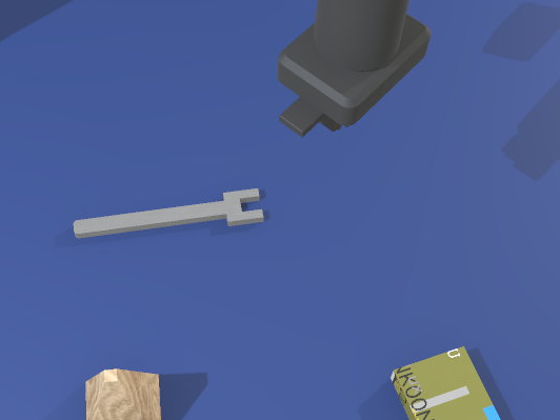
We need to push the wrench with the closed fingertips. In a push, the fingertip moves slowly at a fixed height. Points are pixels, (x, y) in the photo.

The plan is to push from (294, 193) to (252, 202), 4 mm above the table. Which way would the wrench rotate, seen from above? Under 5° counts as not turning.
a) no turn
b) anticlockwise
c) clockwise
a
